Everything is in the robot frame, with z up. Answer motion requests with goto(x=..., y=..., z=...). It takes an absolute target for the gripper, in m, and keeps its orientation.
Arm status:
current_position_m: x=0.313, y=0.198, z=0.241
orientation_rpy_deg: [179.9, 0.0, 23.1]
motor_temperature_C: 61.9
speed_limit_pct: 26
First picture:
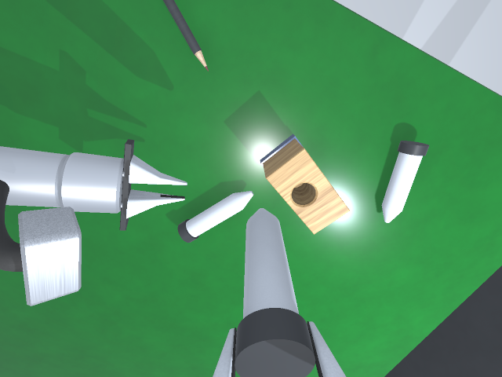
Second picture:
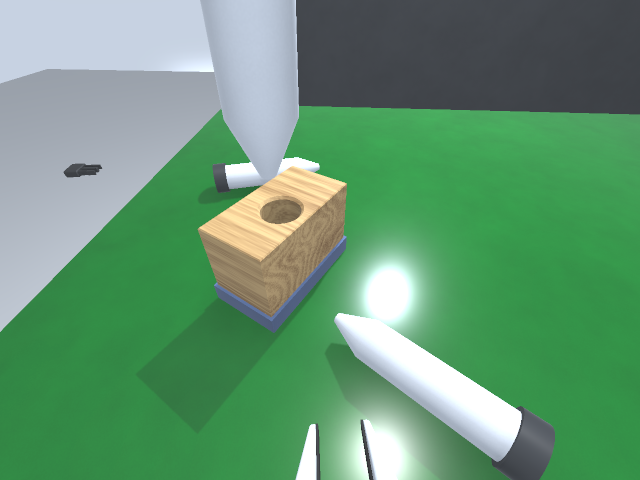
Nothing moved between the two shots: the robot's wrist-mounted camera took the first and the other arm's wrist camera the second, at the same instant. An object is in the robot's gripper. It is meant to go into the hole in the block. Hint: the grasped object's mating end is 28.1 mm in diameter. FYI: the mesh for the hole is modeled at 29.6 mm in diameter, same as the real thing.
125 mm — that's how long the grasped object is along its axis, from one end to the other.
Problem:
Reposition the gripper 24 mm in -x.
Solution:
goto(x=0.289, y=0.198, z=0.241)

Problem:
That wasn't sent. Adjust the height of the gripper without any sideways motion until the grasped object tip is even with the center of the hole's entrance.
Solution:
goto(x=0.313, y=0.198, z=0.183)
